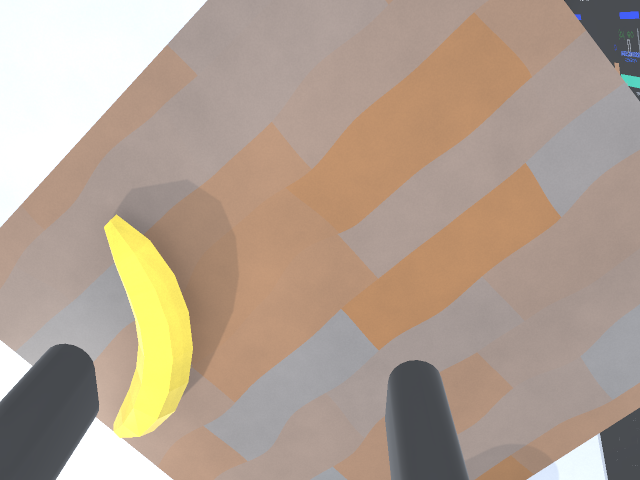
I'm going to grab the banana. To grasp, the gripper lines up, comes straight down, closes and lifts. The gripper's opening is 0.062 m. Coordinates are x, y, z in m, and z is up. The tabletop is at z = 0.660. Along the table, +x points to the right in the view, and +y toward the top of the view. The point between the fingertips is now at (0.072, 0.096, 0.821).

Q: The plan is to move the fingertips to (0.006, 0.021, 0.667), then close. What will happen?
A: It's held firmly, and lifts cleanly.

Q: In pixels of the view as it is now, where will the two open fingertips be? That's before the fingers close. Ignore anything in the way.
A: (110, 333) and (230, 338)

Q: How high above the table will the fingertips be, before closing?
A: 0.007 m
